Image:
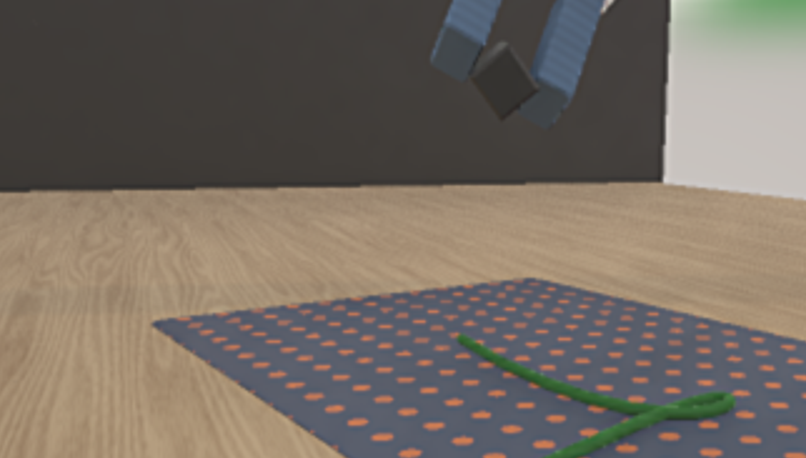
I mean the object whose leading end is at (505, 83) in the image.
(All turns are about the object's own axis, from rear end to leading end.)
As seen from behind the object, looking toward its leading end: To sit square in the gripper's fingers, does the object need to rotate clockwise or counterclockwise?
clockwise
